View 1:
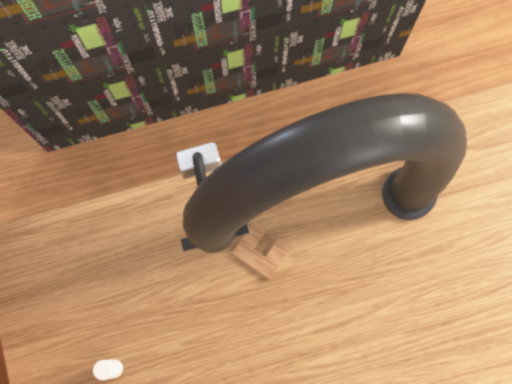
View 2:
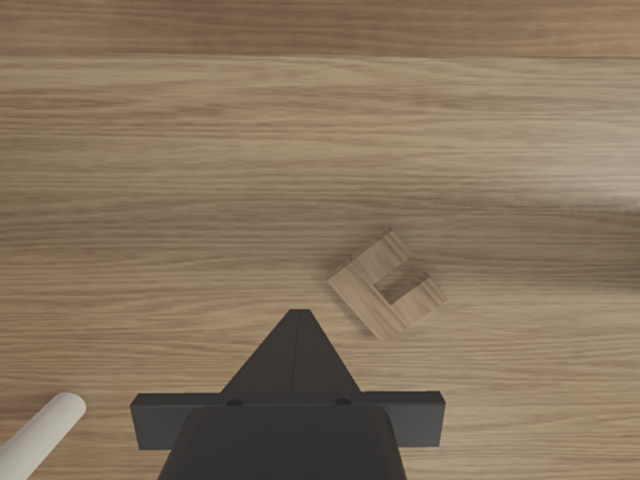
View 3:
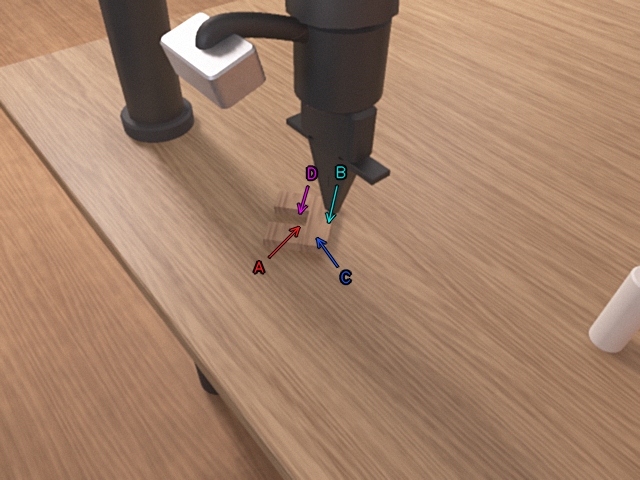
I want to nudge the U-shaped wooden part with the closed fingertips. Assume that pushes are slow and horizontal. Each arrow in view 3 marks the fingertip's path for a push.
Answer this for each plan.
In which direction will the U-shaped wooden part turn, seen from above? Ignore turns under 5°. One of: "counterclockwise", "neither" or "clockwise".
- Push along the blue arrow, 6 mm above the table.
neither
